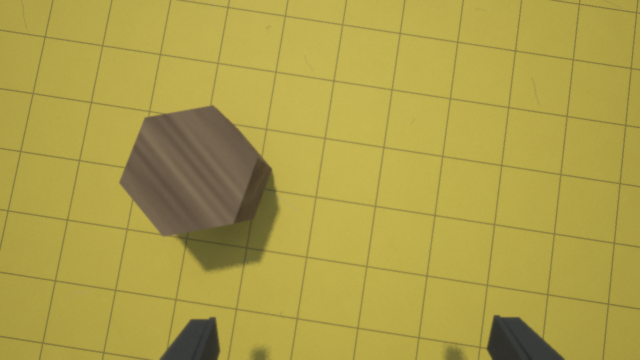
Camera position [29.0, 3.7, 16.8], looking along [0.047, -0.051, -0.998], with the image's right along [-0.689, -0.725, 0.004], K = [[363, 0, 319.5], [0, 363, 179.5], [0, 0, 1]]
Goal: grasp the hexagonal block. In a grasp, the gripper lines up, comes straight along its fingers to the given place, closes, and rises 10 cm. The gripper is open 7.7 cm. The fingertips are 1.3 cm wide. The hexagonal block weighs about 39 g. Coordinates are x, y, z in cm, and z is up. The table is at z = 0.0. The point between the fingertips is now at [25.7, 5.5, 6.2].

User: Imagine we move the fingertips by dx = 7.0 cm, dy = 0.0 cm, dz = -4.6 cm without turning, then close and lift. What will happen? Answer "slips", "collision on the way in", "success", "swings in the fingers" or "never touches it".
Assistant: success
